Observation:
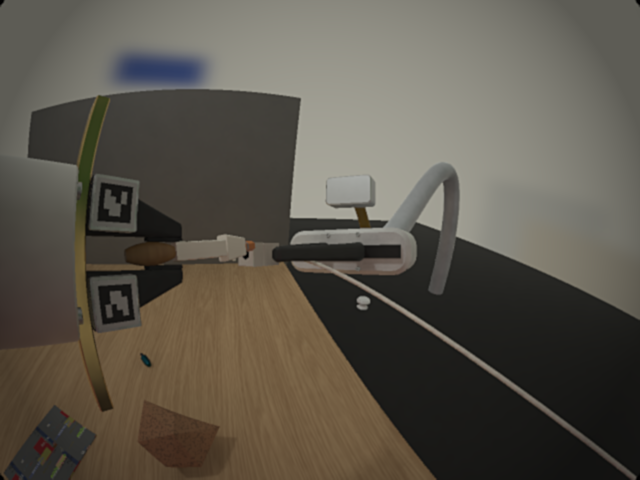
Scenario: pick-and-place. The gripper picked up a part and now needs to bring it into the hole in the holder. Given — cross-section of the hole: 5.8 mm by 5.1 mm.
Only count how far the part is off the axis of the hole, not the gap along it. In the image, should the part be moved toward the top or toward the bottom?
Bottom
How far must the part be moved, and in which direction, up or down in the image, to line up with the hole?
5 mm down
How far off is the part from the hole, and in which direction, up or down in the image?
5 mm up
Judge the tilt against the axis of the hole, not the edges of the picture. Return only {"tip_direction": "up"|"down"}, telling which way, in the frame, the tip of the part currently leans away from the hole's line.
{"tip_direction": "up"}
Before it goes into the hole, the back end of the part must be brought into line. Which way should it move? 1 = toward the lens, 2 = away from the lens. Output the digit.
1
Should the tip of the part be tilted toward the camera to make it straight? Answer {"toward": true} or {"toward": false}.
{"toward": false}
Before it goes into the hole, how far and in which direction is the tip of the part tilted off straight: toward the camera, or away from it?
3° toward the camera
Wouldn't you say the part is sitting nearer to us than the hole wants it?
Yes
